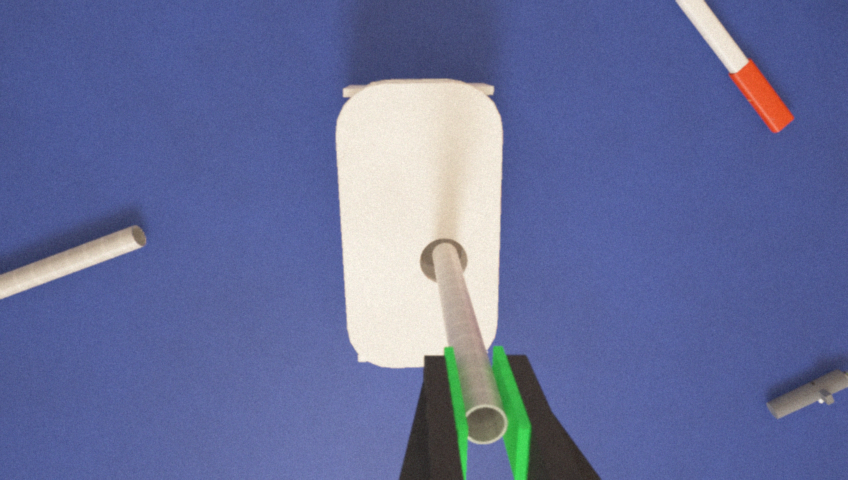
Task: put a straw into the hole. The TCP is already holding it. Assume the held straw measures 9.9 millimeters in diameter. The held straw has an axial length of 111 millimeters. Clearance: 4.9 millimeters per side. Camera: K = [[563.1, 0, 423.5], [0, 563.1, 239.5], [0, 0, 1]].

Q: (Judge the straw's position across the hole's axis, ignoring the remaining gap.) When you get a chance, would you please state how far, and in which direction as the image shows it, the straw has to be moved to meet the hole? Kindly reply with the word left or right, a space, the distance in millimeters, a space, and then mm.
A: left 1 mm

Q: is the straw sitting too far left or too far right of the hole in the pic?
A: too far right

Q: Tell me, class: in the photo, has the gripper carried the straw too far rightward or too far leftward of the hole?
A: It has carried it too far rightward.

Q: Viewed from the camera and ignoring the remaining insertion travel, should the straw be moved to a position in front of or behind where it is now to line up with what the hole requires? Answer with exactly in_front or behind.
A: behind

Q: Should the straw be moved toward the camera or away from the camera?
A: away from the camera

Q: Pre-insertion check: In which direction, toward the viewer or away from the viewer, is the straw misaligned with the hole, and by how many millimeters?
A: Toward the viewer, 3 mm
